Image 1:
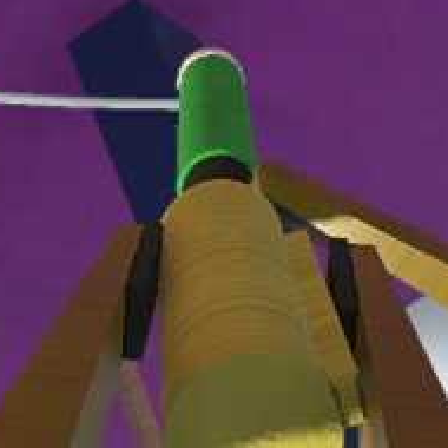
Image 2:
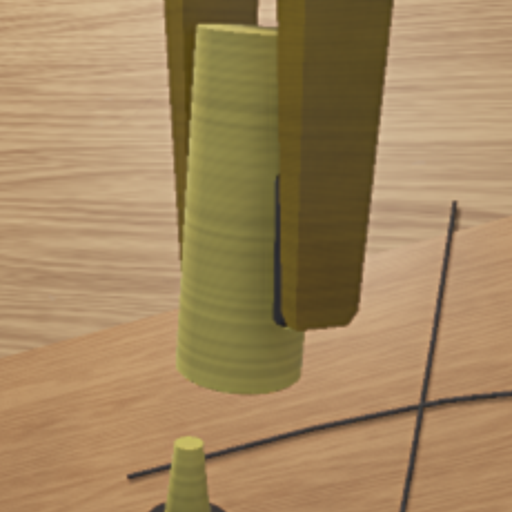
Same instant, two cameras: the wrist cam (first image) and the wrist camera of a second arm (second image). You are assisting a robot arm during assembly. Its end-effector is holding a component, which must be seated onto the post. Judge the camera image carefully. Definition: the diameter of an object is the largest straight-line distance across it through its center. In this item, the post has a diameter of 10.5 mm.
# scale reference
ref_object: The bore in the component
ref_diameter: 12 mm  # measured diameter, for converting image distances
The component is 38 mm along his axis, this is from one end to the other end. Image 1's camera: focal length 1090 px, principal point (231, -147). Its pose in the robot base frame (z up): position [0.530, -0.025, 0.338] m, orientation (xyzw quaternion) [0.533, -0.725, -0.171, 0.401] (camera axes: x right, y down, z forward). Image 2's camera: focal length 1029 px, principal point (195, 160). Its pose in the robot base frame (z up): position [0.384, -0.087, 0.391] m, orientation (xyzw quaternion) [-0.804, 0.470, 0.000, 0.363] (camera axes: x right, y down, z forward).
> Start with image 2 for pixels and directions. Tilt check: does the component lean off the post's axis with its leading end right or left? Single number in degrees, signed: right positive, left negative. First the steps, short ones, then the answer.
Leading end at (238, 369)
30 mm back along its center line: (258, 105)
If it were straight, that would be at (245, 104)
The difference has a component of 13.1 px right
At about 9.35 px/mm, that's 13.1 / 9.35 = 1.4 mm
Its tail end leans asin(1.4 / 30) = 3° that way, so its leading end points left
So: -3
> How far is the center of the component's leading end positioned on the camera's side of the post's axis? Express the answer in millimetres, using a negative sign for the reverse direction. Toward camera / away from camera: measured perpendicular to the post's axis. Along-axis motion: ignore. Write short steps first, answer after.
Image 2: leading end at (238, 369), post at (188, 443)
Image 1: leading end at (220, 240), post at (224, 267)
Let g be the gap along the axis, d the offset away from image 2's camera, and s the offset to the right in image 2
s ≈ 5.3 mm
In image 2 it looks 8.0 mm out along the axis: 0.91 g + 0.43 d - 0.01 s = 8.0
In image 1 it looks -0.3 mm across the axis (right is positive): -0.82 d + 0.57 s = -0.3
Solving: g = 6.9 mm, d = 4.0 mm
So: -4.0
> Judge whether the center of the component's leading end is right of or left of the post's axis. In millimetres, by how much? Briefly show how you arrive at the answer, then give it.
Leading end at (238, 369), post at (188, 443)
Gap along the axis ≈ 7.0 mm
Pushed straight on, it lands at (236, 428)
Its miss has a component of 47.3 px right
Scale that way ≈ 8.96 px/mm
Offset = 47.3 / 8.96 = 5.3 mm
So: 5.3 mm right
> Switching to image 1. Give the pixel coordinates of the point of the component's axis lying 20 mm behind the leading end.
(234, 327)
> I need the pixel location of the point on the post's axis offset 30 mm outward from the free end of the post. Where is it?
(236, 419)
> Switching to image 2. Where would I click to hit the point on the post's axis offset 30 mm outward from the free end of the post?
(193, 174)
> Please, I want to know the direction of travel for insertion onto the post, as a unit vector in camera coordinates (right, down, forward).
[-0.02, 0.99, 0.17]
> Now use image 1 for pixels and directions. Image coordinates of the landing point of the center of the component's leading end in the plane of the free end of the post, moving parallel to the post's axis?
(218, 213)
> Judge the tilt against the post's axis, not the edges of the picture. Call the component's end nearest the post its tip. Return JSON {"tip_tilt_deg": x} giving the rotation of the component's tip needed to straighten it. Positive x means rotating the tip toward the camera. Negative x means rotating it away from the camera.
{"tip_tilt_deg": 2}
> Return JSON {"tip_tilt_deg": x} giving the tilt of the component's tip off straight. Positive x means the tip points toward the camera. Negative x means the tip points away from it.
{"tip_tilt_deg": -2}
